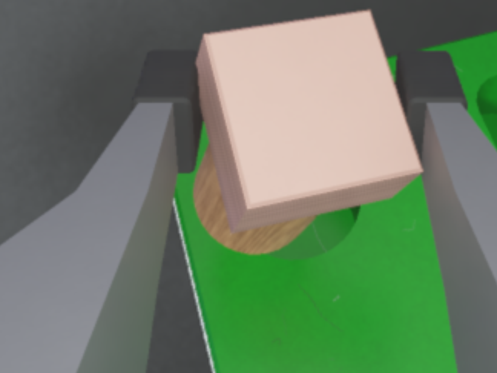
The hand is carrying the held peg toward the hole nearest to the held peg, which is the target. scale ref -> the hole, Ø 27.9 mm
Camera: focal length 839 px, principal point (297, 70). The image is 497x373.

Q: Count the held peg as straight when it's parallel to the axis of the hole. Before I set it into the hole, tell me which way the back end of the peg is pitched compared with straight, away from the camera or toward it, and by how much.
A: Toward the camera by 9°

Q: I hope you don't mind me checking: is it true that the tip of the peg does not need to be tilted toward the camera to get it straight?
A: No

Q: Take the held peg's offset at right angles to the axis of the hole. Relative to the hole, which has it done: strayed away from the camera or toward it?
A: toward

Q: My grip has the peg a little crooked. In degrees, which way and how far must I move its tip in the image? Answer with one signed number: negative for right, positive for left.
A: -12°

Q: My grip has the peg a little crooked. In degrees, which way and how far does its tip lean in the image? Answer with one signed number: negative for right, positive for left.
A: 12°

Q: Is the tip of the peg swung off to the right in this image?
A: No.

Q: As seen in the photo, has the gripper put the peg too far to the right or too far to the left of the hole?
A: It has put it too far to the left.
